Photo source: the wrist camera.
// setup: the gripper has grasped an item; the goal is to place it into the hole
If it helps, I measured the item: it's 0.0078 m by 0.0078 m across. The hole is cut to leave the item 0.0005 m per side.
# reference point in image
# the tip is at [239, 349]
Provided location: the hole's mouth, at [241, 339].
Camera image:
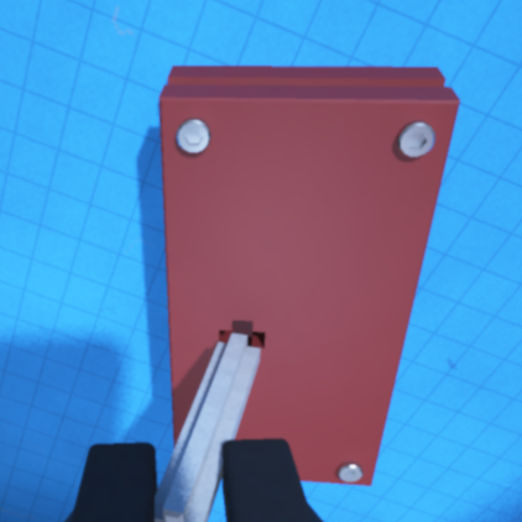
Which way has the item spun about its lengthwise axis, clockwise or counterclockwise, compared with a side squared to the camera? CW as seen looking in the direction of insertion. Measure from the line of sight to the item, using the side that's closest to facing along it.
Counterclockwise
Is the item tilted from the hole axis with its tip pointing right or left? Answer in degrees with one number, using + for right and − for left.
10
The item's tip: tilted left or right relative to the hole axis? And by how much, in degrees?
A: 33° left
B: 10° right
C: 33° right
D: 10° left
B
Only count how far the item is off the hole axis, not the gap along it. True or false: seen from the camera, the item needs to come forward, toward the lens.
False
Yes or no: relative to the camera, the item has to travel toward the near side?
No
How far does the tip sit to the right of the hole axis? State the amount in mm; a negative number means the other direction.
-0.3
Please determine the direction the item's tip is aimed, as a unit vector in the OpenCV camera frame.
[0.29, -0.60, 0.74]
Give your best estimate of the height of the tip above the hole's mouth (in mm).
6.8
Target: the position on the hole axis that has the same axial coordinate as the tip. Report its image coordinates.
[240, 361]
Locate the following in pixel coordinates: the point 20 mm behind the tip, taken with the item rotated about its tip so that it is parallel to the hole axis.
[234, 425]
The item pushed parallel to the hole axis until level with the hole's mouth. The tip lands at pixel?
[241, 327]
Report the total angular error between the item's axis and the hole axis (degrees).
10
